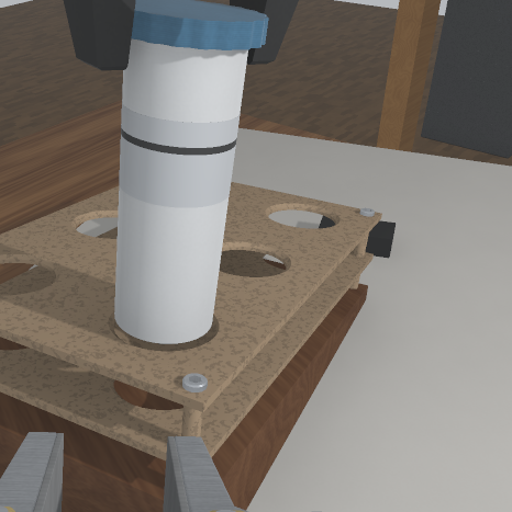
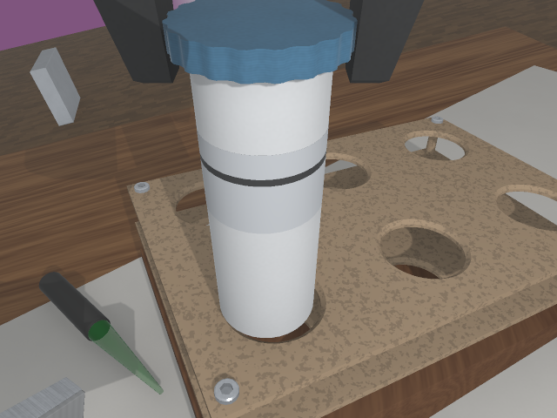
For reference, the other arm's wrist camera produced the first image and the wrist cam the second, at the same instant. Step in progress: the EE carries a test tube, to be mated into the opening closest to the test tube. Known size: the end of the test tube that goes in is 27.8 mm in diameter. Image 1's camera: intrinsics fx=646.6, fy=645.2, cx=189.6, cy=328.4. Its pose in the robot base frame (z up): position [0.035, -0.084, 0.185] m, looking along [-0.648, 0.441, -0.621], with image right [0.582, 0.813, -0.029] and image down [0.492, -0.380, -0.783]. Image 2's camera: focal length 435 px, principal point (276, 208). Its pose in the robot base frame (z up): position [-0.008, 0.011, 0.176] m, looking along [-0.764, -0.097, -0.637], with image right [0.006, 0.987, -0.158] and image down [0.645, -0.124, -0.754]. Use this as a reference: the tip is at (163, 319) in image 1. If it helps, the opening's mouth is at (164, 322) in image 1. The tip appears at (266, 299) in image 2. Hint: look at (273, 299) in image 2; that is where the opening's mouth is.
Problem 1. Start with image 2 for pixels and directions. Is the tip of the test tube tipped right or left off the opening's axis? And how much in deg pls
0°
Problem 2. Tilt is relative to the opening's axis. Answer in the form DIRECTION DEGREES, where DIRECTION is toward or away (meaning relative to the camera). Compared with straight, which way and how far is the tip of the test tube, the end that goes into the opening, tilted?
away 4
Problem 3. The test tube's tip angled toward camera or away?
away
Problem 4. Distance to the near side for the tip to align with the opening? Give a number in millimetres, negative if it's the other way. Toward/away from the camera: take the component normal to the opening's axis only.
-2.5
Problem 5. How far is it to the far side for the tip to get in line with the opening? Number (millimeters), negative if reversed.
2.5
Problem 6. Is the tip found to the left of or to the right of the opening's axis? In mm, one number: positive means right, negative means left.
-2.1
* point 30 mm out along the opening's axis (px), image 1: (168, 224)
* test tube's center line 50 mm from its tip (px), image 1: (178, 145)
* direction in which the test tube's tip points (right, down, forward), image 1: [-0.09, 0.84, 0.54]
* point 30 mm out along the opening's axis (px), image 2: (273, 222)
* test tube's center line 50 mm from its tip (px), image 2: (263, 157)
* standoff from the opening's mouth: 2.8 mm
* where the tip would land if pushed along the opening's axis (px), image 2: (266, 305)
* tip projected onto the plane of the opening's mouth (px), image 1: (163, 327)
